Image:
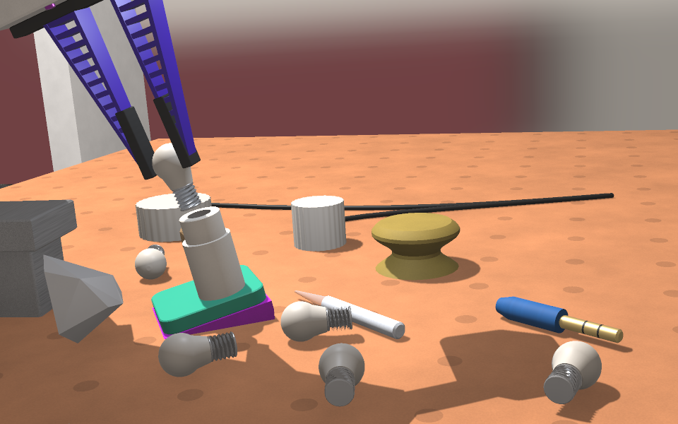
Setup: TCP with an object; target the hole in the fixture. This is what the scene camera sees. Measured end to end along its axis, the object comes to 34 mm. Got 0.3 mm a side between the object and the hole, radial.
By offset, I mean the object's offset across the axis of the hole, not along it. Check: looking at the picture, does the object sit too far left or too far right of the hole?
Too far left

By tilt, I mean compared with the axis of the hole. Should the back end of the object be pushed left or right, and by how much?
Right, 6.7°

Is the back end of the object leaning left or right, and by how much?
Left, 6.7°

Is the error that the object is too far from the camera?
No

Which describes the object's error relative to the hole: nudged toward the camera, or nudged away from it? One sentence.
It's nudged toward the camera.
